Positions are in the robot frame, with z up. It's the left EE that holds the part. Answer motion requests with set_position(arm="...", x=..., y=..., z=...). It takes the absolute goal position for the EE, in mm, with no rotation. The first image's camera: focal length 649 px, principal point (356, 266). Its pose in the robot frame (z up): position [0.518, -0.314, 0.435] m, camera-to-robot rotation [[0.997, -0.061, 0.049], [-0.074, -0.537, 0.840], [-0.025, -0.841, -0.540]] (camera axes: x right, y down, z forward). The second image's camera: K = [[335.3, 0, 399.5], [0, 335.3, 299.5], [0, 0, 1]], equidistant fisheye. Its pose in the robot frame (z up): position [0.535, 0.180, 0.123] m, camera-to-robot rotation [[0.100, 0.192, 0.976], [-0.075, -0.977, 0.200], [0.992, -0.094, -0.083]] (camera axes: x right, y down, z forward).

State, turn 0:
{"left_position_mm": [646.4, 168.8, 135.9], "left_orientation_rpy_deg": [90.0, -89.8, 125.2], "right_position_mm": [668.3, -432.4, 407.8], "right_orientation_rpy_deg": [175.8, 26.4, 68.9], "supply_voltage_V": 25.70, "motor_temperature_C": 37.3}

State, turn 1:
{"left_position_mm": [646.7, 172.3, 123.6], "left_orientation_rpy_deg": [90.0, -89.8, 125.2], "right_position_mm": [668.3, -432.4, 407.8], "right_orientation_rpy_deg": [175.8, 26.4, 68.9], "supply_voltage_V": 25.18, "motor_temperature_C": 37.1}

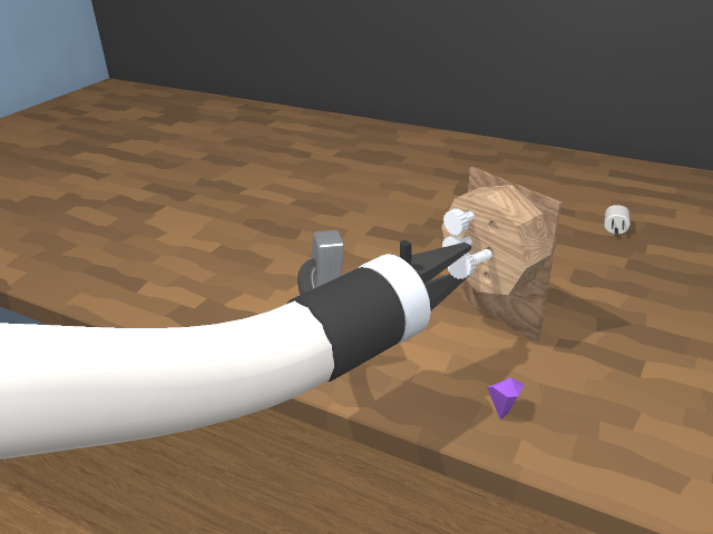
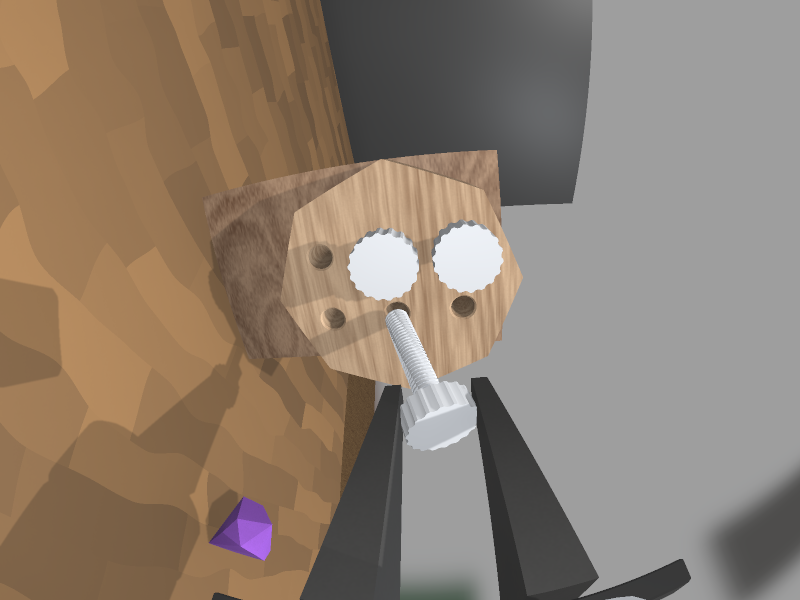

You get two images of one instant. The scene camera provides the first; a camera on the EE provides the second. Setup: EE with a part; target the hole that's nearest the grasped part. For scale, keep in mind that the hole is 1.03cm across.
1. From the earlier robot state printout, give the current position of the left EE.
[646.7, 172.3, 123.6]
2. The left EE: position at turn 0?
[646.4, 168.8, 135.9]
